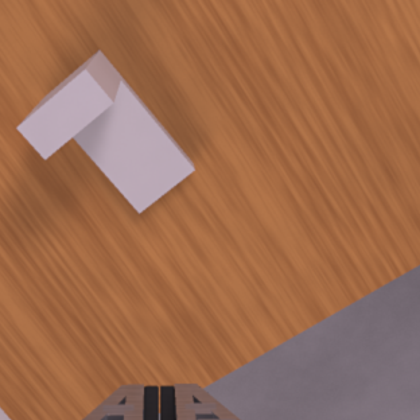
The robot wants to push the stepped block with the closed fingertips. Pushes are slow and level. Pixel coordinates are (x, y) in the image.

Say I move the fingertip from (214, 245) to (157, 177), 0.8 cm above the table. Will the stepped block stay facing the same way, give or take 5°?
Yes
